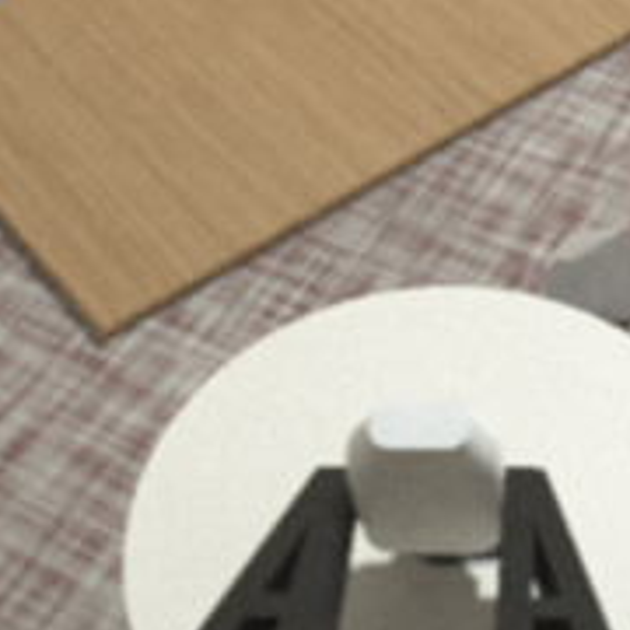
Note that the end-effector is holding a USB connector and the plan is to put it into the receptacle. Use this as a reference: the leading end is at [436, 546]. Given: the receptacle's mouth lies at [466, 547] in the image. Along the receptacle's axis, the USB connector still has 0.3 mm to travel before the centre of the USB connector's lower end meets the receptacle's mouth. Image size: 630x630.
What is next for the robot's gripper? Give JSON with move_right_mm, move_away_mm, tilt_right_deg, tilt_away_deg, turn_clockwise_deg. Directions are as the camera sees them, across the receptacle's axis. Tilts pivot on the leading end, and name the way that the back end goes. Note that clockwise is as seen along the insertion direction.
{"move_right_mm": 3.3, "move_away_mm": -0.3, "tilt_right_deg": 1, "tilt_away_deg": 10, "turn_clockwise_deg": 0}
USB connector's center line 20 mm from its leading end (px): [425, 470]
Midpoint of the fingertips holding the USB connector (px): [431, 485]
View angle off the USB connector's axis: 22°
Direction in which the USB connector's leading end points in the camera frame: [0.02, 0.51, 0.86]
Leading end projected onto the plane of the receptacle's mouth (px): [436, 547]
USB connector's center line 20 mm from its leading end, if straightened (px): [426, 440]
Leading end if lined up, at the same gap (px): [466, 545]
